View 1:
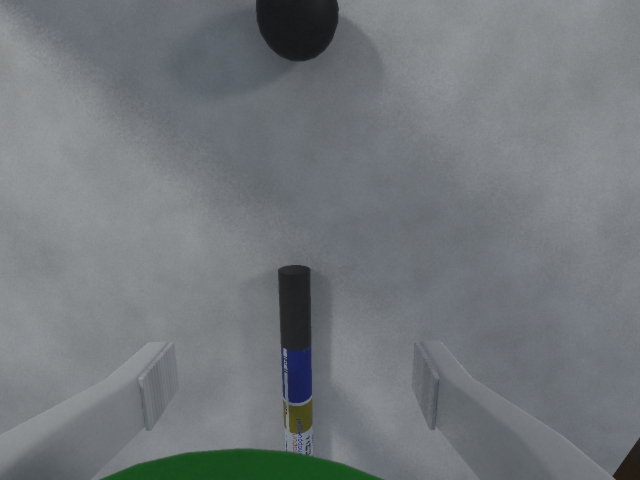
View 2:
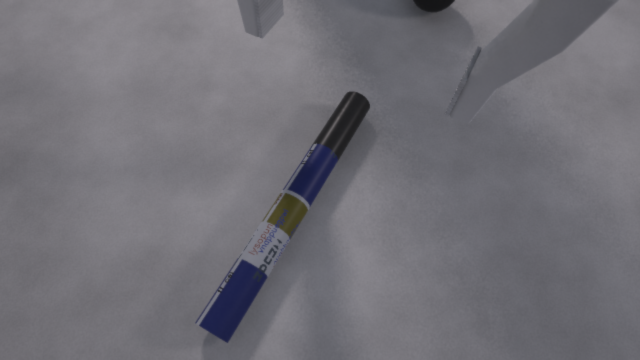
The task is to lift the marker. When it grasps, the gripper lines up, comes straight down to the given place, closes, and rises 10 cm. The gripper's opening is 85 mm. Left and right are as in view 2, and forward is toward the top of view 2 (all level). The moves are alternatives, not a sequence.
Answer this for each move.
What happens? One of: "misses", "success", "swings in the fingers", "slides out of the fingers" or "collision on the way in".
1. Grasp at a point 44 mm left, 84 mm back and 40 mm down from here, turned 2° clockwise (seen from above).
misses
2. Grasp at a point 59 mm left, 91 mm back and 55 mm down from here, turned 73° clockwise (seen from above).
slides out of the fingers
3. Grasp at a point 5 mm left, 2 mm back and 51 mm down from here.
success
